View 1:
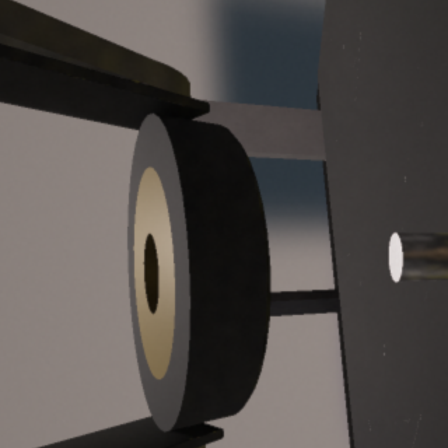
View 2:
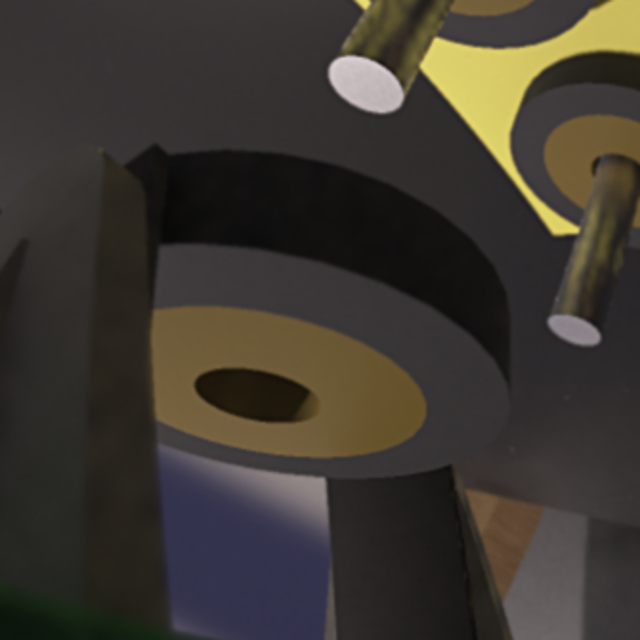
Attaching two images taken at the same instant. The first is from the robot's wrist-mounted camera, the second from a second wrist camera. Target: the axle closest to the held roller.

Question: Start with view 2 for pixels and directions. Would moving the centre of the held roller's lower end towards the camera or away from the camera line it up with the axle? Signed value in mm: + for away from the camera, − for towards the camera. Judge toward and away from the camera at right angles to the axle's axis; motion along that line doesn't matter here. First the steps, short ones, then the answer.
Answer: View 2: leading end at (274, 311), axle at (365, 85)
View 1: leading end at (218, 271), axle at (395, 257)
Let g be the gap along the axis, d the offset away from view 2's camera, and s the offset to the right in view 2
s ≈ 2.8 mm
In view 2 it looks 22.6 mm out along the axis: 0.79 g + 0.62 d - 0.01 s = 22.6
In view 1 it looks 1.6 mm across the axis (down is positive): 0.66 d + 0.75 s = 1.6
Solving: g = 29.2 mm, d = -0.8 mm
=> 0.8

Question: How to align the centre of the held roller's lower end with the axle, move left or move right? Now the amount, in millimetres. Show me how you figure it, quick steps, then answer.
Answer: Leading end at (274, 311), axle at (365, 85)
Gap along the axis ≈ 29.3 mm
Pushed straight on, it lands at (390, 93)
Its miss has a component of 25.3 px right
Scale that way ≈ 8.97 px/mm
Offset = 25.3 / 8.97 = 2.8 mm
=> 2.8 mm left

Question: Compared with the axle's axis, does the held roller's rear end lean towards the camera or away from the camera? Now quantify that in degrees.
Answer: 16° towards

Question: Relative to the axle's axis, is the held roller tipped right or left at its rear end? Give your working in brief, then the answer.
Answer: Leading end at (274, 311)
10 mm back along its center line: (255, 407)
If it were straight, that would be at (225, 404)
The difference has a component of 26.0 px right
At about 11.08 px/mm, that's 26.0 / 11.08 = 2.3 mm
Its rear end leans asin(2.3 / 10) = 13° that way, so its leading end points left
=> Right

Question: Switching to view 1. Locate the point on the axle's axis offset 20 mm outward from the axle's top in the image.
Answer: (280, 259)

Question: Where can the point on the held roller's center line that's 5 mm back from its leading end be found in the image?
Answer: (182, 272)

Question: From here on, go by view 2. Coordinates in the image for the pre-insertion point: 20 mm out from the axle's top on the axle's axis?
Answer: (289, 222)

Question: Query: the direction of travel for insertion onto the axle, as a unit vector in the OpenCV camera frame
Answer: [0.45, -0.88, 0.13]

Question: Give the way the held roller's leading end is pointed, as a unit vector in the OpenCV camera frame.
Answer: [0.19, -0.91, 0.37]

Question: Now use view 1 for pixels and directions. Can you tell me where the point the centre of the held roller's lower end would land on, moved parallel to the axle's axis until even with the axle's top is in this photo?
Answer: (399, 266)

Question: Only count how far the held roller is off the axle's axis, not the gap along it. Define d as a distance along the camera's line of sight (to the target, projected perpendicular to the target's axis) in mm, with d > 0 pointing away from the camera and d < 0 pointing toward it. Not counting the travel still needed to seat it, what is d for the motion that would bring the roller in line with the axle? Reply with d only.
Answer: 2.5

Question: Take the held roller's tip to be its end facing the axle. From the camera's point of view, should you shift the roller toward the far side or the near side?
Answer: The far side
